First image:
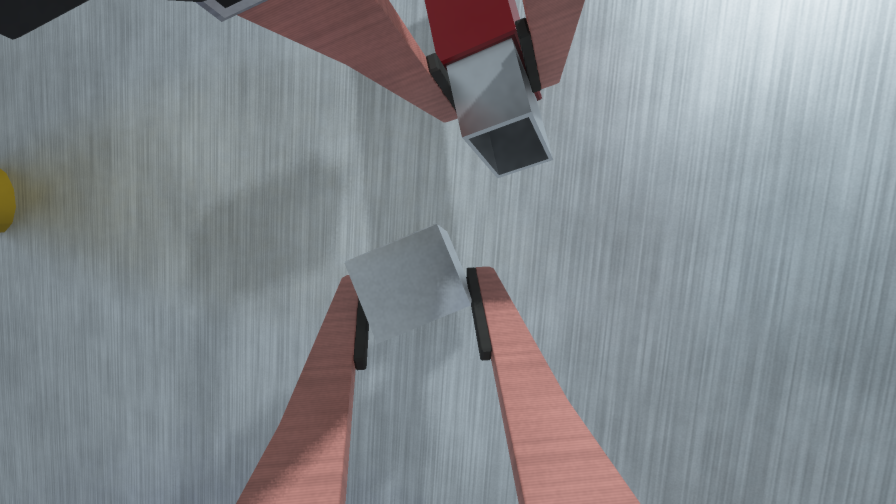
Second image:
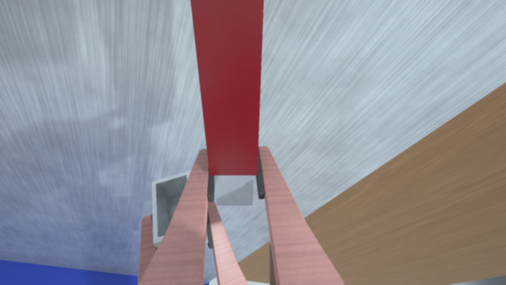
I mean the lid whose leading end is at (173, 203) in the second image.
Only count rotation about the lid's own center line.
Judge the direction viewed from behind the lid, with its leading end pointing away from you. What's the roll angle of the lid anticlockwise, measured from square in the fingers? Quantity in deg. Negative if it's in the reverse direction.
7.8
